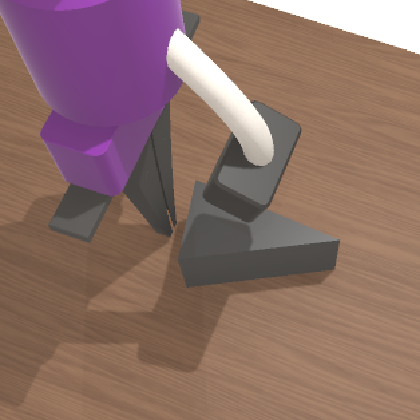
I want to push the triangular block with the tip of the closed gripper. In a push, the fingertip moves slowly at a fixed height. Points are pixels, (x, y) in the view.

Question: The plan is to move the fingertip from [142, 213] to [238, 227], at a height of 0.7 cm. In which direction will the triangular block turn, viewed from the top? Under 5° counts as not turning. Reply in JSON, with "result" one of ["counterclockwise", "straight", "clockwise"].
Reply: {"result": "clockwise"}
